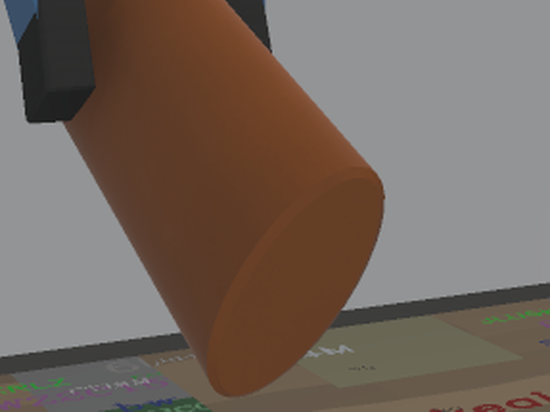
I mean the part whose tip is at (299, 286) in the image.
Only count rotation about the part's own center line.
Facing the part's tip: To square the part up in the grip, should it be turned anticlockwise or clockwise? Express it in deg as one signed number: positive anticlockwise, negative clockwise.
+29
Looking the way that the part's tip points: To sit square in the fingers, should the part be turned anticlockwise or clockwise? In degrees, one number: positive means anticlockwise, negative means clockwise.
-29
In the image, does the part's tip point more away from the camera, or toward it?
Toward
